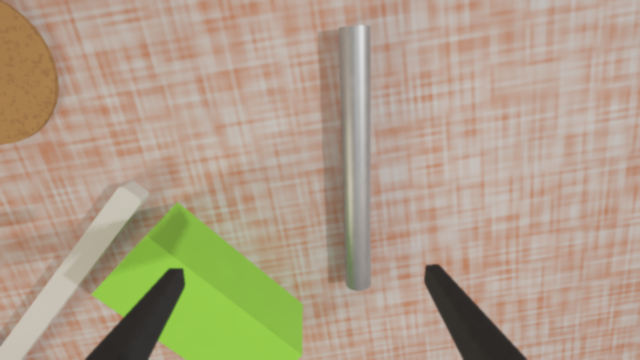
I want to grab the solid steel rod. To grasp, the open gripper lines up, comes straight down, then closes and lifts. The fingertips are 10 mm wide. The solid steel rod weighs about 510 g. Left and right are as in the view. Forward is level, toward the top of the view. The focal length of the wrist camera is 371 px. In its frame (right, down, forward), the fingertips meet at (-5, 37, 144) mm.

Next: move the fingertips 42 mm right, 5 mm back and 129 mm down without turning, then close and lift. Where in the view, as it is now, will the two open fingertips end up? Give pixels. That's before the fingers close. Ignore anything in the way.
(299, 181) and (427, 180)

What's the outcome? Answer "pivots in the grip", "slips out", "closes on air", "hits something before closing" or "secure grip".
slips out

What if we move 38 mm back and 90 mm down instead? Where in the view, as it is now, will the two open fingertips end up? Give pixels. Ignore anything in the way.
(234, 250) and (377, 248)

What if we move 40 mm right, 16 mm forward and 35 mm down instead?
(292, 202) and (489, 200)

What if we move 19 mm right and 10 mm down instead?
(238, 262) and (461, 259)

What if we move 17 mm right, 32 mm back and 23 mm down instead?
(244, 308) and (439, 305)
